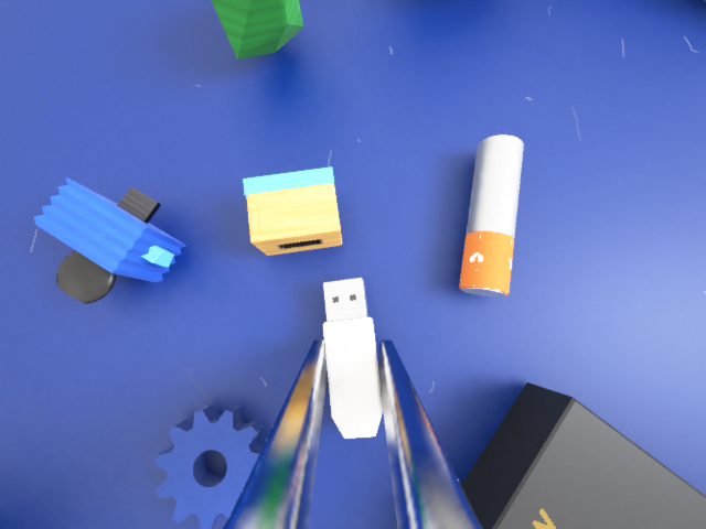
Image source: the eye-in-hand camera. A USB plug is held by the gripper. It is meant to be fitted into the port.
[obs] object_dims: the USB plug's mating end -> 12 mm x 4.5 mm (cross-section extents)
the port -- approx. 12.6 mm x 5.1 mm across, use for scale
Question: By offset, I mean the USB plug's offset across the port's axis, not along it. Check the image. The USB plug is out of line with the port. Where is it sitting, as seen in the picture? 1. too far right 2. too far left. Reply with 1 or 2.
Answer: 1

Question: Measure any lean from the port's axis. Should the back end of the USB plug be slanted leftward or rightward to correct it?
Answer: It should be slanted rightward.

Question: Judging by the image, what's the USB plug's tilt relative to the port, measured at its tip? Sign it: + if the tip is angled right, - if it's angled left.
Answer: 2°

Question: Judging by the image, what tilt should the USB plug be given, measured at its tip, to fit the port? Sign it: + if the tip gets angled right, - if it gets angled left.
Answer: -2°
